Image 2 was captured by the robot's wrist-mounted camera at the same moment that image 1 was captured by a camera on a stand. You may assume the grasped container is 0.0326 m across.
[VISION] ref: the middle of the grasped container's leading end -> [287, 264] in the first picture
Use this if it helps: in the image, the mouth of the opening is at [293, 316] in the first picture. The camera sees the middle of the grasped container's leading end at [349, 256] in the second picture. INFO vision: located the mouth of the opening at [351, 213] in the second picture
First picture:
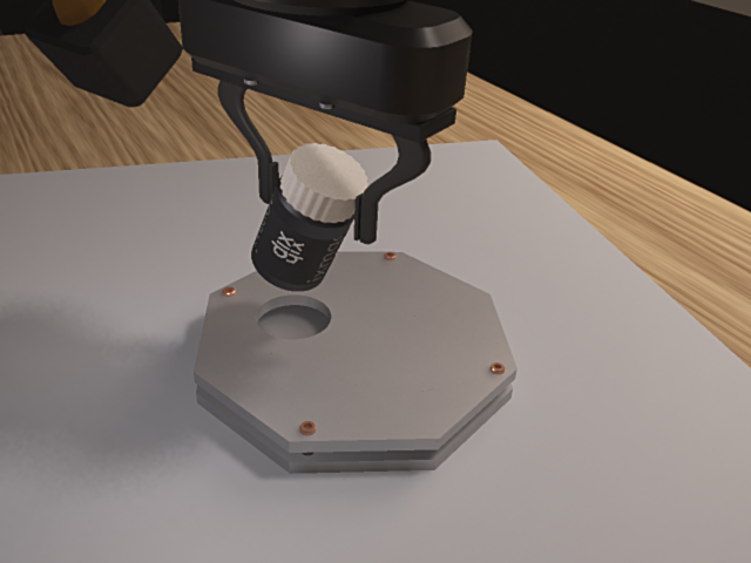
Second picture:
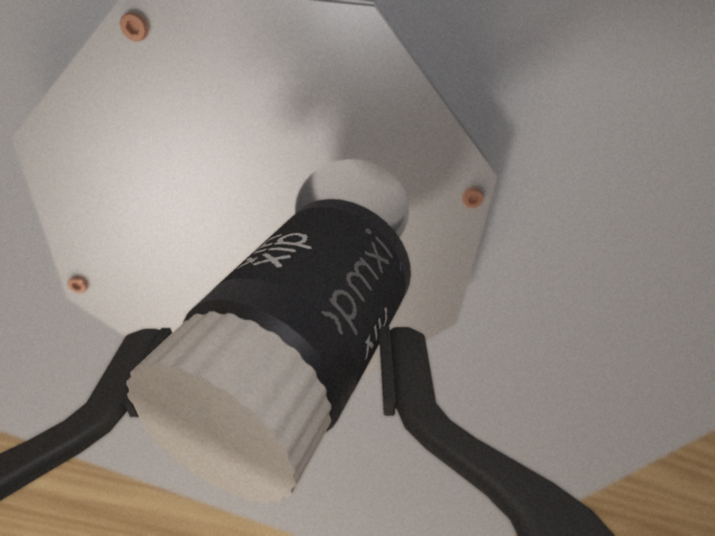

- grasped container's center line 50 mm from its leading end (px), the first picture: [326, 178]
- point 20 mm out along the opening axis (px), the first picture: [293, 279]
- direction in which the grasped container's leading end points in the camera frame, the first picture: [-0.38, 0.63, 0.67]
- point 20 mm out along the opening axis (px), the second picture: [351, 249]
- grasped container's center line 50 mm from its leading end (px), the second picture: [223, 417]
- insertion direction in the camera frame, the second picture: [0.00, -0.57, 0.82]
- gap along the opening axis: 29.5 mm
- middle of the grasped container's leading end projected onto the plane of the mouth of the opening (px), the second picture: [350, 201]
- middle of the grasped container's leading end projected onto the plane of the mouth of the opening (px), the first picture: [288, 320]
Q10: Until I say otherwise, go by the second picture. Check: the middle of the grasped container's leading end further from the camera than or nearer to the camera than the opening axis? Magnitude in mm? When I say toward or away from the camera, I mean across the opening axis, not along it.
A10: nearer, 3.9 mm
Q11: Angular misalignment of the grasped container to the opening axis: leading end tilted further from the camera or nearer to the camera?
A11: nearer
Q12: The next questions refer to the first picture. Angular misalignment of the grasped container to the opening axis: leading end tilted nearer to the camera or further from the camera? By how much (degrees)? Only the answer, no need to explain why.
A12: further, 15 deg
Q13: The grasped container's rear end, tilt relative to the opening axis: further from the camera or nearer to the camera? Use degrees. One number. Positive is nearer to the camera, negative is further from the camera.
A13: +15
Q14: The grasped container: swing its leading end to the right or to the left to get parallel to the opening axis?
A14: right
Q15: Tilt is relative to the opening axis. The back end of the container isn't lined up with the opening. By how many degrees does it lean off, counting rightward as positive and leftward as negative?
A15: +18°
